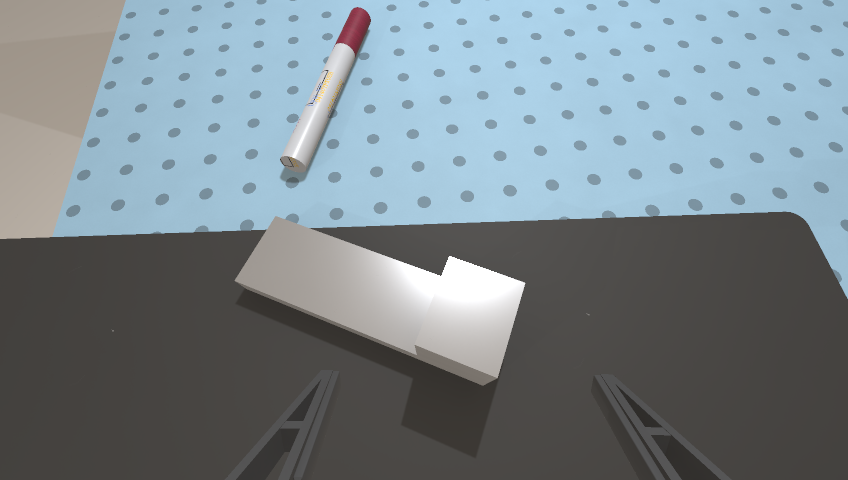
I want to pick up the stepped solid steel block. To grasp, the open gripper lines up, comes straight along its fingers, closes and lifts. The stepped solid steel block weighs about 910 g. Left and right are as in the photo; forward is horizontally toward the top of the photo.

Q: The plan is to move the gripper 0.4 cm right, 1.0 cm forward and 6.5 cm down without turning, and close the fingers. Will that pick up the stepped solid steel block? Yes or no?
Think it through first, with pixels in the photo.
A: Open fingertips: (381, 368) and (539, 370)
Their height above the table: 1.2 cm
Way in: clear.
The fingers overlap it by 1.1 cm from their tips.
They meet a corner or a slope.
That's too steep for friction to hold.
Answer: No
